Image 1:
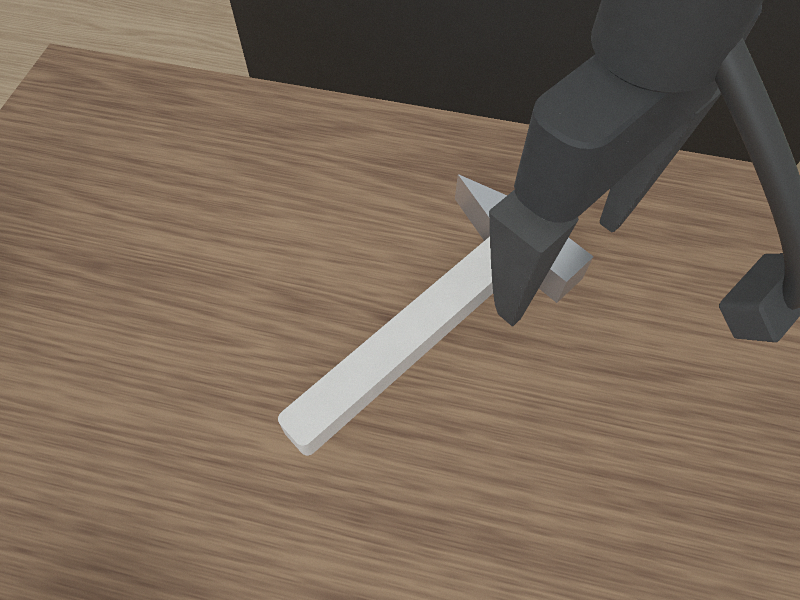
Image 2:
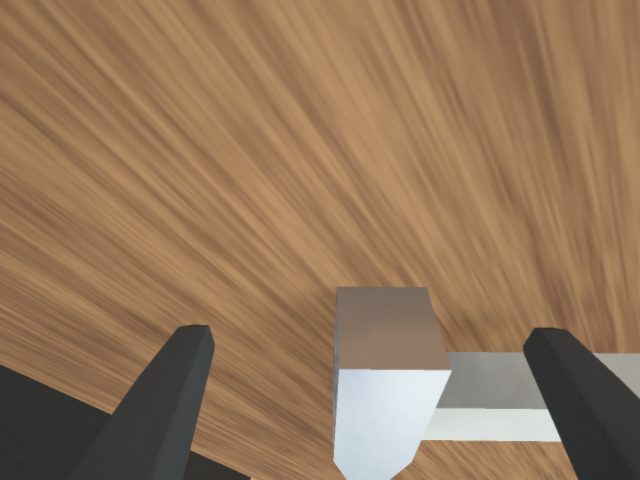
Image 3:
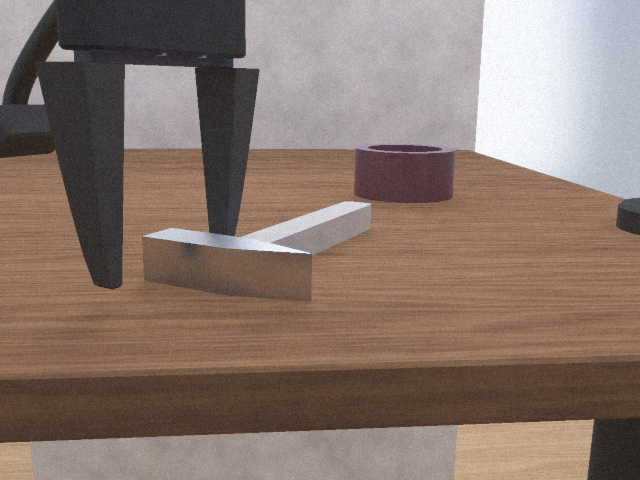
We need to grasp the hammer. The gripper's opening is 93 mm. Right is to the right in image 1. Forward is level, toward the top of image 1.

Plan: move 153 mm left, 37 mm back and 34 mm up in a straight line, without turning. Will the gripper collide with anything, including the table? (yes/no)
yes
